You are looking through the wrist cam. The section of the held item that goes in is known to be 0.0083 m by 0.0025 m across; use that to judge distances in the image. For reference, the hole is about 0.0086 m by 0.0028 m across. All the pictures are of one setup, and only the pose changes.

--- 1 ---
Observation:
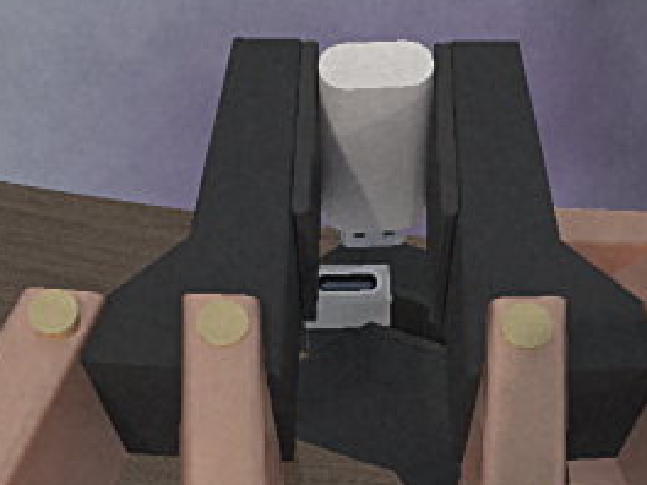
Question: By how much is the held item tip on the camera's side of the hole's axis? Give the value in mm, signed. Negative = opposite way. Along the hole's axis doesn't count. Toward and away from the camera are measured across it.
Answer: -1
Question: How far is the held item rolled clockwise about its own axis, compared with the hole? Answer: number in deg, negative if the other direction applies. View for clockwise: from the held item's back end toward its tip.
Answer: -2
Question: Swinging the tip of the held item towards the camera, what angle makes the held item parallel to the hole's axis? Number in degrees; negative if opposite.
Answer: 0
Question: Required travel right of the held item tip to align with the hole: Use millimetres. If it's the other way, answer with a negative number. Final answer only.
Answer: -4
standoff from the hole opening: 10 mm

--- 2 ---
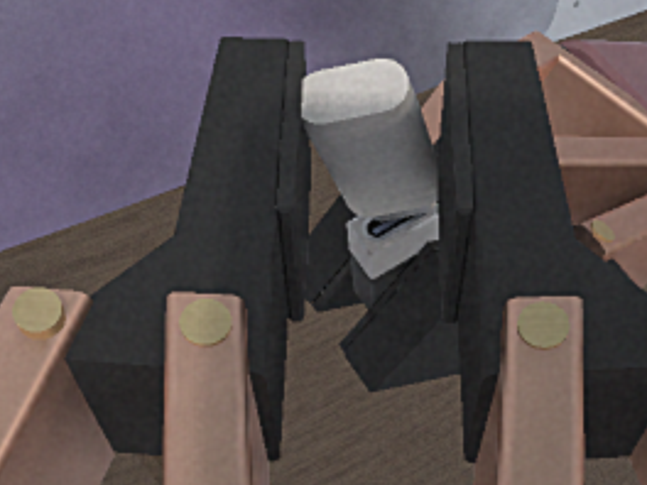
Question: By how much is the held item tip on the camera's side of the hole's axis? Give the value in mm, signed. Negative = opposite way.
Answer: -1
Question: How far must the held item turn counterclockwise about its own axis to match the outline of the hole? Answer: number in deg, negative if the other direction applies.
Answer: 26
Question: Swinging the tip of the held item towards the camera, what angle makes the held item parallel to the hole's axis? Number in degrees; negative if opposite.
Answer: 6
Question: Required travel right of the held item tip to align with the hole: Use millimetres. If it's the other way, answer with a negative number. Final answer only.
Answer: -1
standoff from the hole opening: 1 mm

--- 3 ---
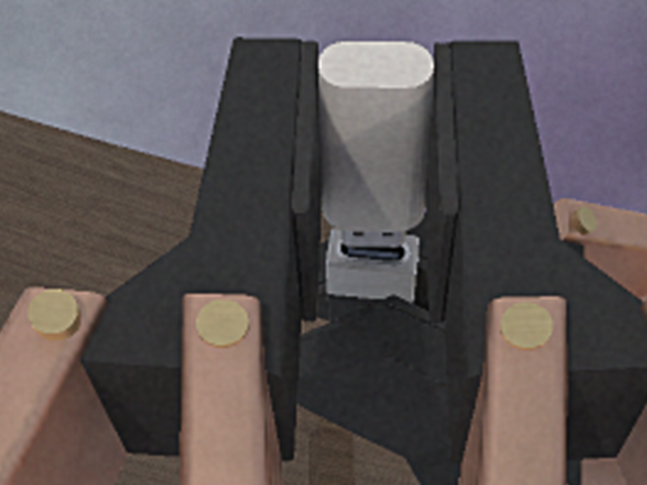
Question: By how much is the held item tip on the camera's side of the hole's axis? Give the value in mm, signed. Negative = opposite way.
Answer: 0
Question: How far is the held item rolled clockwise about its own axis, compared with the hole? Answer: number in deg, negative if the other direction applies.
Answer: -6
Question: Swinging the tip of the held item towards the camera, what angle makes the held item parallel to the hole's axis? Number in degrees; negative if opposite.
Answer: 0
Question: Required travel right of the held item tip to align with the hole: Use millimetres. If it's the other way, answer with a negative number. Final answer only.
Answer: 0
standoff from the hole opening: 3 mm

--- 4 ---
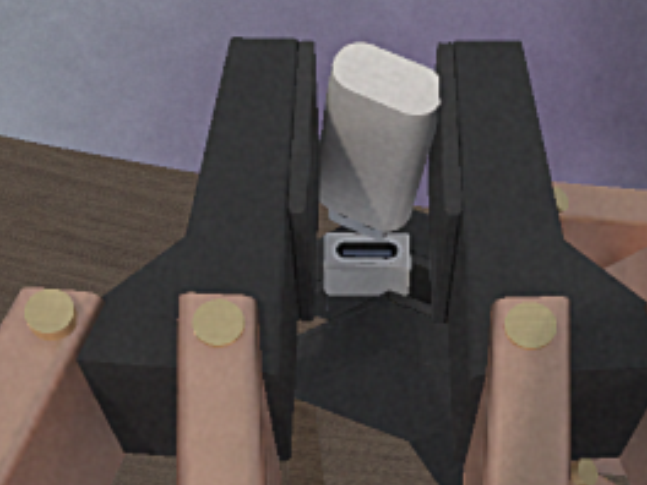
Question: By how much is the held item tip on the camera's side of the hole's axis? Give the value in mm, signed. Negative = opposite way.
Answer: 1
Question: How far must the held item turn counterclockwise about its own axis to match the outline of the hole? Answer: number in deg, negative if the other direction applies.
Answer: 23
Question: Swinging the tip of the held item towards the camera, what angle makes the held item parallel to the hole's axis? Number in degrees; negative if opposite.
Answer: 5
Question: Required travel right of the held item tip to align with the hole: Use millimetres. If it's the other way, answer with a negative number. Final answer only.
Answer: 1
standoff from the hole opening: 9 mm

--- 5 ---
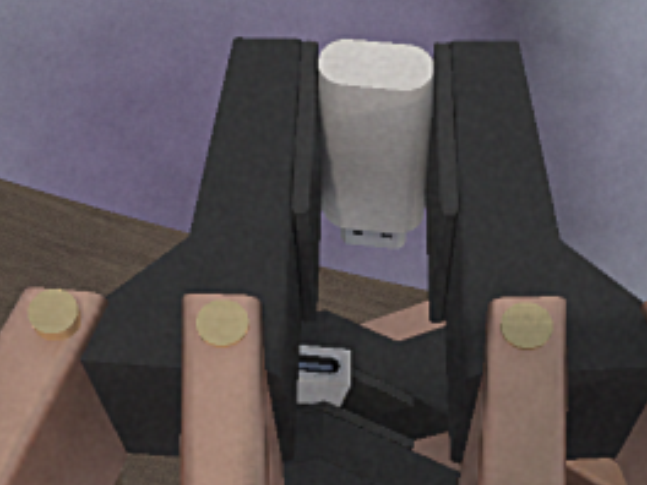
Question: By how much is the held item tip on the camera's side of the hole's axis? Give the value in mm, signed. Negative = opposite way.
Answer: -9
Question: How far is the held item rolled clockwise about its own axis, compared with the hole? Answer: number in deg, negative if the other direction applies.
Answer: 6
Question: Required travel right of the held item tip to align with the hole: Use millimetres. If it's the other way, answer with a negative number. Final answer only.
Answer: -2
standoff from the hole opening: 23 mm

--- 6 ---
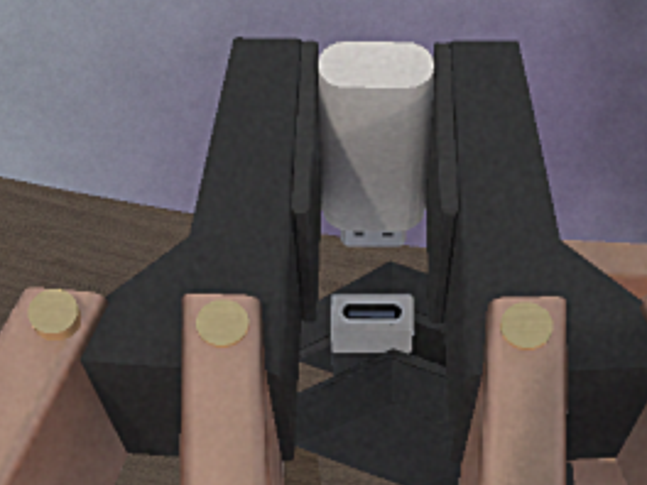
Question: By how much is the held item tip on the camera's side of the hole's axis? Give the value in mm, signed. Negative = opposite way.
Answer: 0
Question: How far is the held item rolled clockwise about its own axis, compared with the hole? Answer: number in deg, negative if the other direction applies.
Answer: 0
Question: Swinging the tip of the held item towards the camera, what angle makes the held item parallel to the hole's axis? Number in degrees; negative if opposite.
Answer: 0
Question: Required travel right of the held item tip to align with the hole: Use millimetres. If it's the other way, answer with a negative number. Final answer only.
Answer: 0
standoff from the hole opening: 21 mm

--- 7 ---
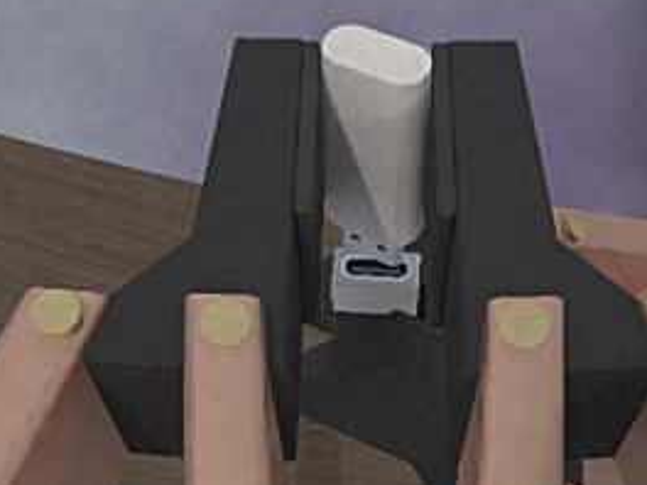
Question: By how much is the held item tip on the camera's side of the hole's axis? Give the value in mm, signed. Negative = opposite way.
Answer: 3
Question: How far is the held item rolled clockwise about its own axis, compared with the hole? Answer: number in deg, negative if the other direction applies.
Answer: 23
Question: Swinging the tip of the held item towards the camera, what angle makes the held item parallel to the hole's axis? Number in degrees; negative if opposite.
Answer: -5
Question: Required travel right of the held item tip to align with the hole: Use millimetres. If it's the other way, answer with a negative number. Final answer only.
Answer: 1
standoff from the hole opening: 10 mm

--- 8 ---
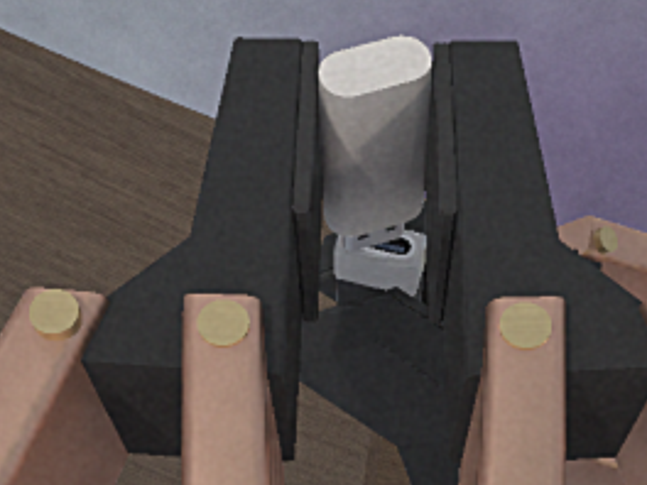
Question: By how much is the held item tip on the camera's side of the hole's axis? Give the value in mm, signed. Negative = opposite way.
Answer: 4
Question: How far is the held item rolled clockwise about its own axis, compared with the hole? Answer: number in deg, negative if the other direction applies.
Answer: -35
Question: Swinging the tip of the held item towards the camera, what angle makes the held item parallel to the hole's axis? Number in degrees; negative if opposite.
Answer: 0
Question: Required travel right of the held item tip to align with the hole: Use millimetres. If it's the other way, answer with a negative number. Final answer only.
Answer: 1
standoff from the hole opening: 7 mm
